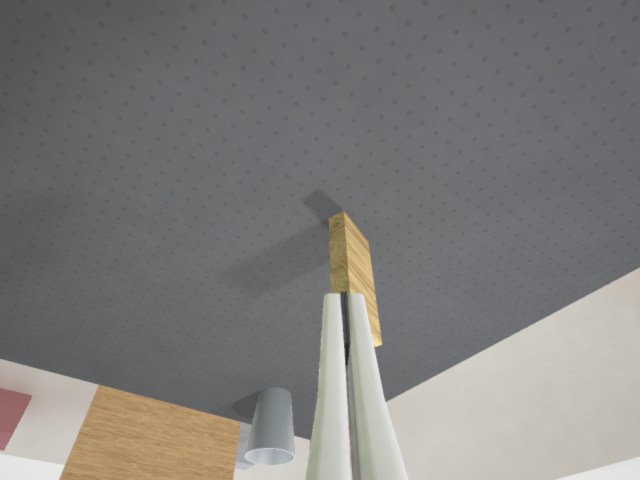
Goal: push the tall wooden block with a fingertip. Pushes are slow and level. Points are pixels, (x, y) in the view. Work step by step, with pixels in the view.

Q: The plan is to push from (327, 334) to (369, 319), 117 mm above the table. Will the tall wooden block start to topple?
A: Center of mass: (352, 275)
The push is 117 mm up, and the edge of the base is 9 mm past the center of mass.
Tipping takes table friction over about 0.1, and most tables have more.
Answer: Yes
